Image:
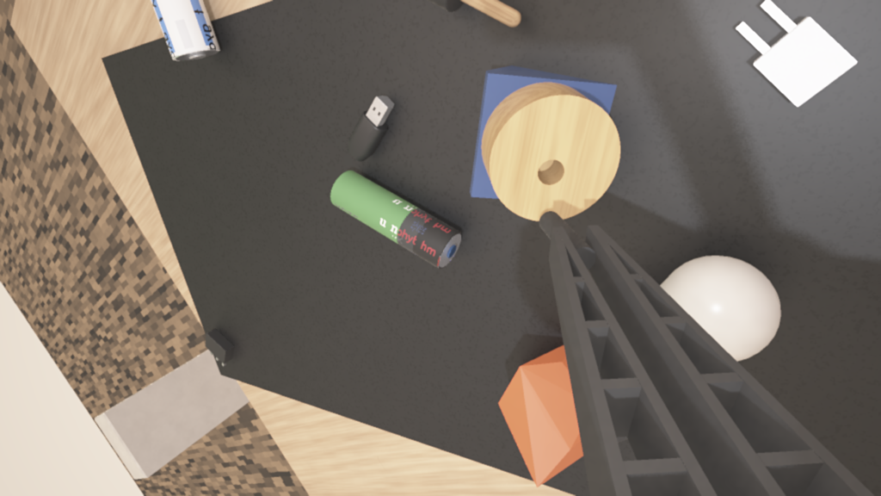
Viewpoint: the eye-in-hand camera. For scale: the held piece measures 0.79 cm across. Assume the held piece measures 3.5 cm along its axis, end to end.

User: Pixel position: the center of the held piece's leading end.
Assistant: (549, 221)
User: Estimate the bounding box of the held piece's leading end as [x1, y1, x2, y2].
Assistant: [538, 211, 560, 231]
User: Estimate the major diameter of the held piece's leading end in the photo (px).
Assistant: 22 px
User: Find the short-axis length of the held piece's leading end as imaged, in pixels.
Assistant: 19 px
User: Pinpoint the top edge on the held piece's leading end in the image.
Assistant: (550, 211)
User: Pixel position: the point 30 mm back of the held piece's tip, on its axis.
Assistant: (577, 252)
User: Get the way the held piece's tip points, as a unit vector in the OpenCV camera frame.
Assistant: [-0.08, -0.37, 0.92]
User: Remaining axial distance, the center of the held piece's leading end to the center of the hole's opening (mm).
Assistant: 4.1 mm
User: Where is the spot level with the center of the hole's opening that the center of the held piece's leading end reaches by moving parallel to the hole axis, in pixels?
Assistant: (546, 216)
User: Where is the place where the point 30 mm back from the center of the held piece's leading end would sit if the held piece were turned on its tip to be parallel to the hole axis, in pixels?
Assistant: (573, 263)
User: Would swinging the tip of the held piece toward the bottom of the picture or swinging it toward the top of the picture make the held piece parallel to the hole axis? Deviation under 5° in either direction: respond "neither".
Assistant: up
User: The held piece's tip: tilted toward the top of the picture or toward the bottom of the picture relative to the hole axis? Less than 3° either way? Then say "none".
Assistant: down
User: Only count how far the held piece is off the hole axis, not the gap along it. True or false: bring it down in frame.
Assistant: False
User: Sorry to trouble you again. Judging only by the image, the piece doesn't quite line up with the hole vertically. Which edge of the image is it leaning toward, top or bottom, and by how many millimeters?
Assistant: Bottom, 17.4 mm
